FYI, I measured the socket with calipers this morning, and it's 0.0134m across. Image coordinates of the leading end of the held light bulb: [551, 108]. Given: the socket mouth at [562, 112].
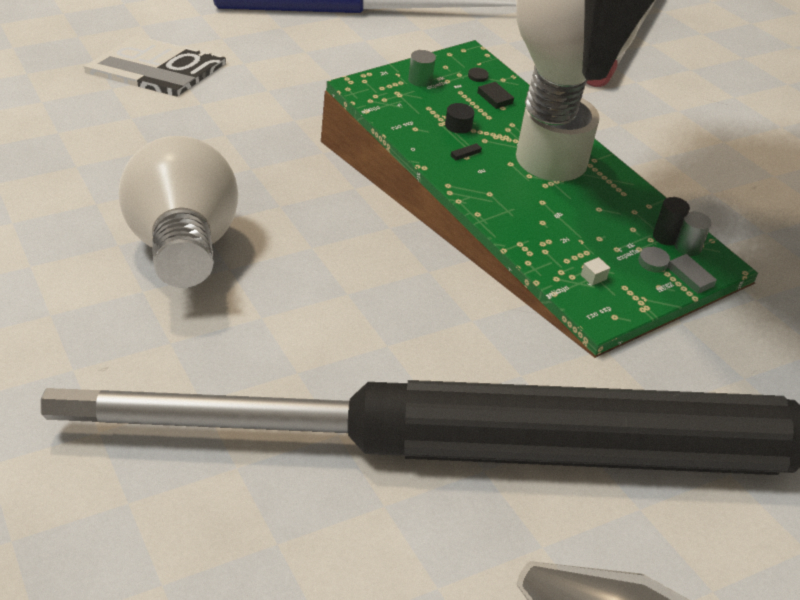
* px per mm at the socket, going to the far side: 2.5
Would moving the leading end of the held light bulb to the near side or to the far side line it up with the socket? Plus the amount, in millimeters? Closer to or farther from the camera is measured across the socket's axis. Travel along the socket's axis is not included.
3 mm to the far side
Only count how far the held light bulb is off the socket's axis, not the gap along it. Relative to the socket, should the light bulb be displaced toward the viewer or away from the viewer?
Away from the viewer
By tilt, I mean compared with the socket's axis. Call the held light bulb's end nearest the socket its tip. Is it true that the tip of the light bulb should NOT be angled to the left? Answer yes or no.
yes
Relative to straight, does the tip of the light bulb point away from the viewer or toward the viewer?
away
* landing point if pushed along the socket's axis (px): [549, 116]
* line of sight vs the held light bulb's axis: 50 deg
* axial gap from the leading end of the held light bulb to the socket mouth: 2 mm
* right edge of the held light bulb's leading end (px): [576, 114]
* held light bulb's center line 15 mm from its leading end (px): [565, 55]
